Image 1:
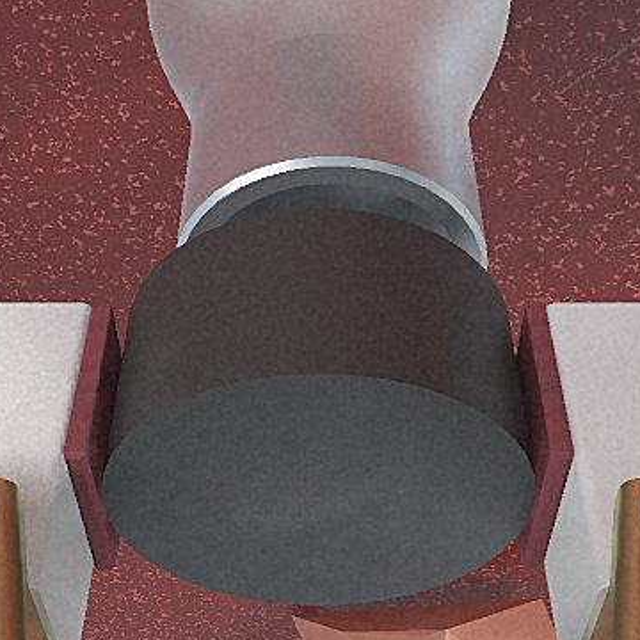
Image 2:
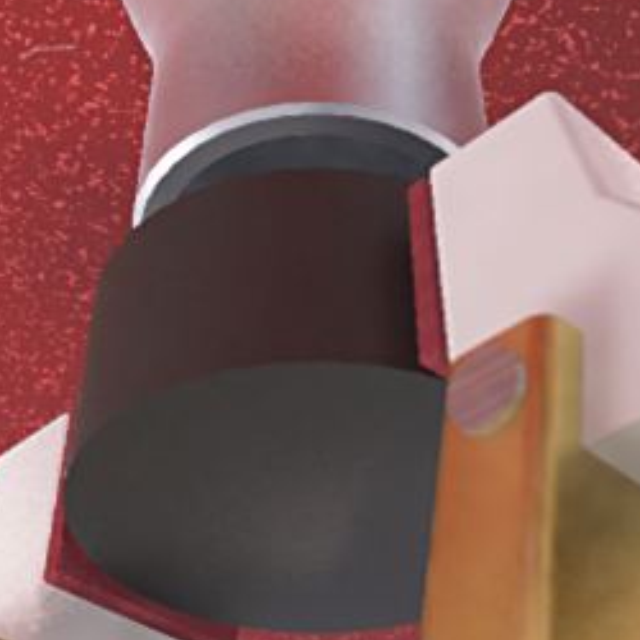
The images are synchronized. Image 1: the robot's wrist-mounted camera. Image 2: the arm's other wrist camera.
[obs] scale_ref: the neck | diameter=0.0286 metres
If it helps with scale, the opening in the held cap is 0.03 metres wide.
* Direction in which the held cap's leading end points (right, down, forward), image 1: [0.00, -0.68, 0.73]
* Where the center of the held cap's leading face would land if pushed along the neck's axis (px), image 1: (318, 285)

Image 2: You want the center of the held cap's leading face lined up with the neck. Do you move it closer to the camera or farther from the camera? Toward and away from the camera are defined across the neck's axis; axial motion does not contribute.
Closer
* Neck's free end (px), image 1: (331, 276)
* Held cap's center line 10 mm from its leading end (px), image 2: (317, 436)
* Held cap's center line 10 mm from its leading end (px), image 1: (318, 437)
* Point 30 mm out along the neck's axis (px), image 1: (334, 590)
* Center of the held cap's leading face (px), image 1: (318, 339)
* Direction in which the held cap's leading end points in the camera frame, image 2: [0.00, -0.68, 0.73]
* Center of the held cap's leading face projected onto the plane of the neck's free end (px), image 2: (316, 258)
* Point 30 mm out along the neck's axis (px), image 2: (317, 612)
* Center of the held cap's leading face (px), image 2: (317, 322)

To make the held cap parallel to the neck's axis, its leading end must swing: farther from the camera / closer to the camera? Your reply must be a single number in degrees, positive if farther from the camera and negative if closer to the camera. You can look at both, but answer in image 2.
0
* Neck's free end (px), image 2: (316, 244)
